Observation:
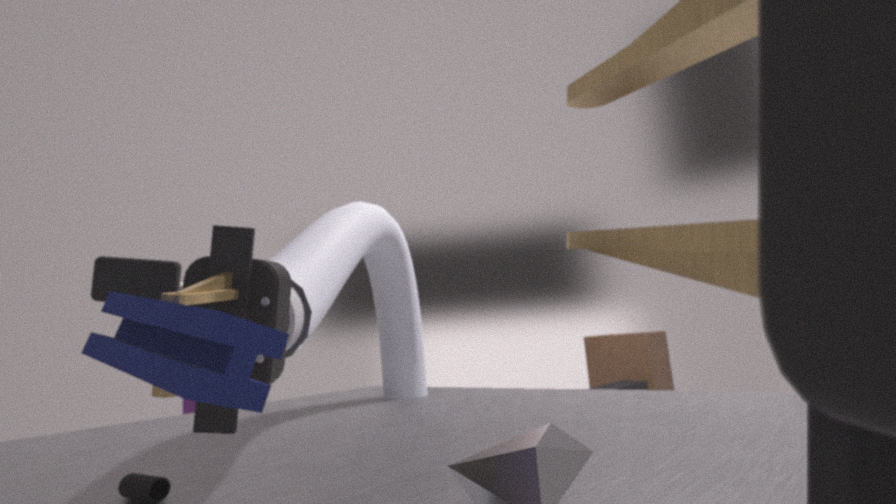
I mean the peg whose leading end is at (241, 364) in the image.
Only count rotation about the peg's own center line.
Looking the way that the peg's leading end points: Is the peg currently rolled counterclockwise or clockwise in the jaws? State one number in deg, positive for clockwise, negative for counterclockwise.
-17
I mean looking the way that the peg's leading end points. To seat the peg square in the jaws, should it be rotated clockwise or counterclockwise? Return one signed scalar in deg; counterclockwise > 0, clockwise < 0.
-17
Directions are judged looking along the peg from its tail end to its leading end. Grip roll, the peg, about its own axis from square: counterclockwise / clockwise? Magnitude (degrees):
counterclockwise, 17 degrees
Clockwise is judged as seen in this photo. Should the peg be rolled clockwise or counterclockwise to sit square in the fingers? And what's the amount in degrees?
counterclockwise, 17 degrees
